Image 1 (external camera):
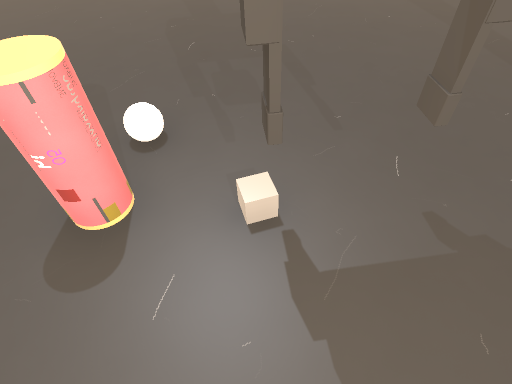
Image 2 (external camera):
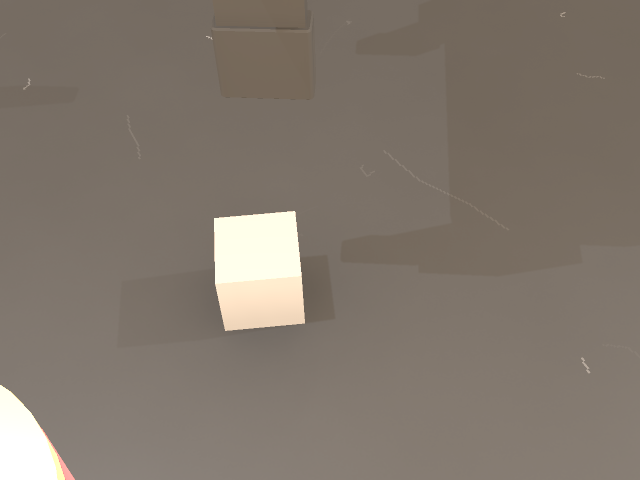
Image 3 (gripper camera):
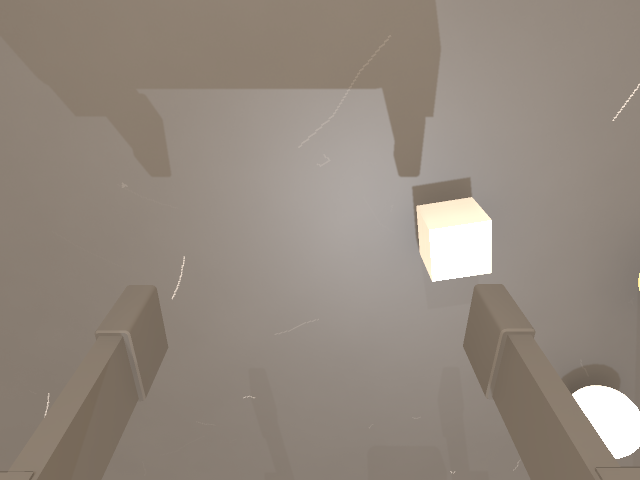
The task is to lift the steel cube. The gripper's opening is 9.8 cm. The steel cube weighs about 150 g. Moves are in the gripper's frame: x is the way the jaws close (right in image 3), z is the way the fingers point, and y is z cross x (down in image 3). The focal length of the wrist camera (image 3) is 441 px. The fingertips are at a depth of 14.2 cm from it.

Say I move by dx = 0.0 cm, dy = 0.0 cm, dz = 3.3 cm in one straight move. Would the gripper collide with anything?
No.

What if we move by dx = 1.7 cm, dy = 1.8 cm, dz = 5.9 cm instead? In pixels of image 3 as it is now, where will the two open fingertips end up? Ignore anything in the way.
(246, 270) and (459, 269)

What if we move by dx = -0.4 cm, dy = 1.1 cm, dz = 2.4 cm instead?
(177, 303) and (434, 303)

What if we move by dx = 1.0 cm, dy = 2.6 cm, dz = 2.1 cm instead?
(215, 340) and (466, 339)
